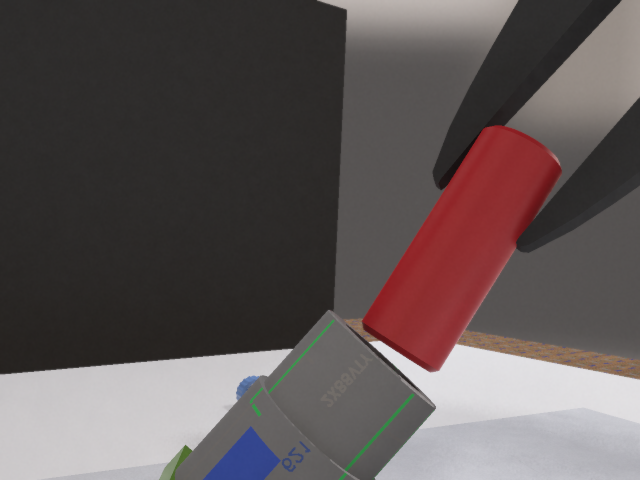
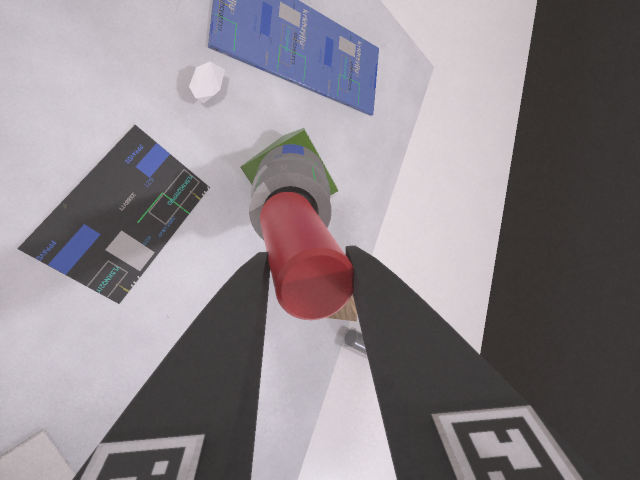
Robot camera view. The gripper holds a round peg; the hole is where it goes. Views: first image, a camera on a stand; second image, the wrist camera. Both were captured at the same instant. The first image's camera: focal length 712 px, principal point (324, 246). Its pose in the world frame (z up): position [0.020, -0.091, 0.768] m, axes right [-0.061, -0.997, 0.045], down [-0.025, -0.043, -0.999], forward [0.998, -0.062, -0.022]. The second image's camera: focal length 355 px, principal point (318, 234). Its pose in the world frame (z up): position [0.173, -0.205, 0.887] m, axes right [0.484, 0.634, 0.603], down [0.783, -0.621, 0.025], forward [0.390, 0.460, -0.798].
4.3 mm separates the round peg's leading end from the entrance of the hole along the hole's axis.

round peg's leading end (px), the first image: (396, 350)
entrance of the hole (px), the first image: (382, 357)
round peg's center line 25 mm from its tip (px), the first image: (441, 279)
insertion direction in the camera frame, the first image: [-0.67, 0.74, -0.02]
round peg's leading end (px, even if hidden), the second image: (286, 216)
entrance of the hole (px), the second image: (290, 213)
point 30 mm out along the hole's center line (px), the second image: (289, 237)
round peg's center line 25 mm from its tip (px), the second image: (294, 234)
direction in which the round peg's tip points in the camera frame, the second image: [-0.22, -0.36, 0.91]
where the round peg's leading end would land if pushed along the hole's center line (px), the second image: (286, 213)
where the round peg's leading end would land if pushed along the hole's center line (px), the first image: (387, 361)

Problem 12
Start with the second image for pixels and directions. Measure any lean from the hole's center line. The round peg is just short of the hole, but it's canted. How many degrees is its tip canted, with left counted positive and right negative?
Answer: +9°

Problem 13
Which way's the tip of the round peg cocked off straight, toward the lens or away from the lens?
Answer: Away

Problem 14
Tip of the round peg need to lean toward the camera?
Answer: Yes

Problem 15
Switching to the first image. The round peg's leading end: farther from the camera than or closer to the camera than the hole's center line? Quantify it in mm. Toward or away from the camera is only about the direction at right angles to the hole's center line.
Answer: 0 mm

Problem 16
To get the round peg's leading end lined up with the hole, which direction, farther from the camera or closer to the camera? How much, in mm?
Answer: 0 mm
